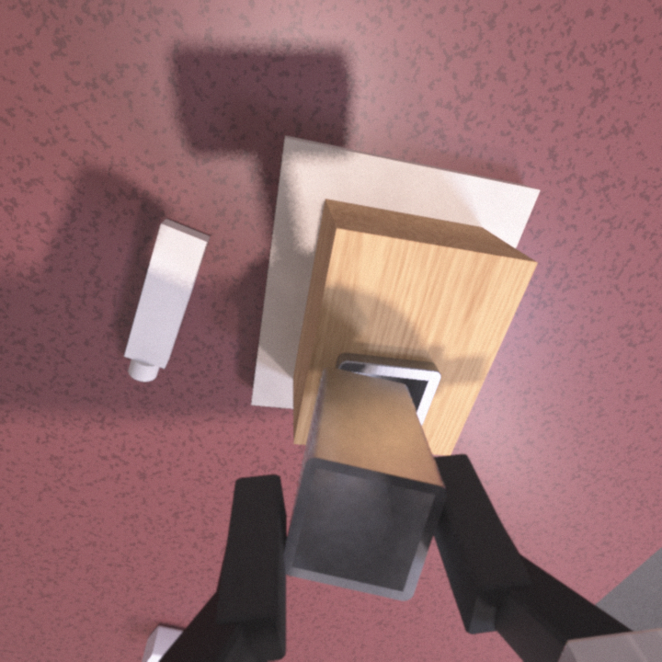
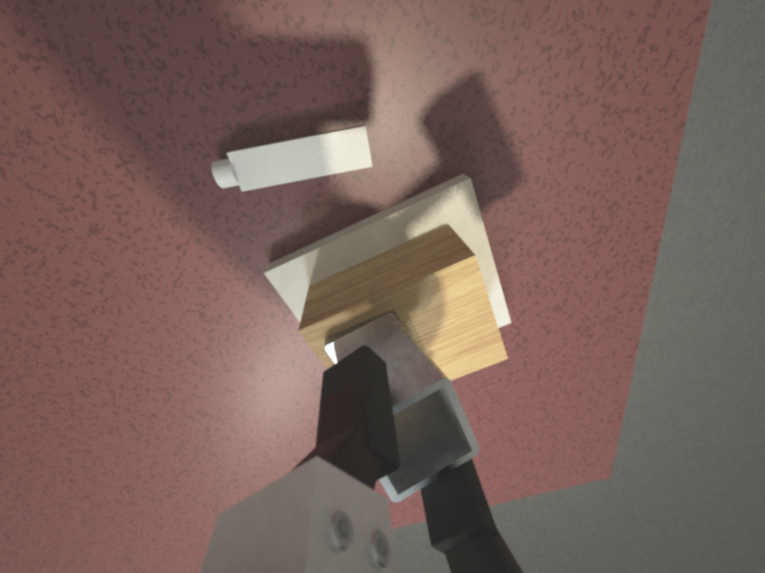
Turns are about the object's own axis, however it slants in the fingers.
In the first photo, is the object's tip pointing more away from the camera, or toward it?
away
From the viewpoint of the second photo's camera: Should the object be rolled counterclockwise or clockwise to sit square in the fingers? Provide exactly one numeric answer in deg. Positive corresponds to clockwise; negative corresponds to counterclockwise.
-17
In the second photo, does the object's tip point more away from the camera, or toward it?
away
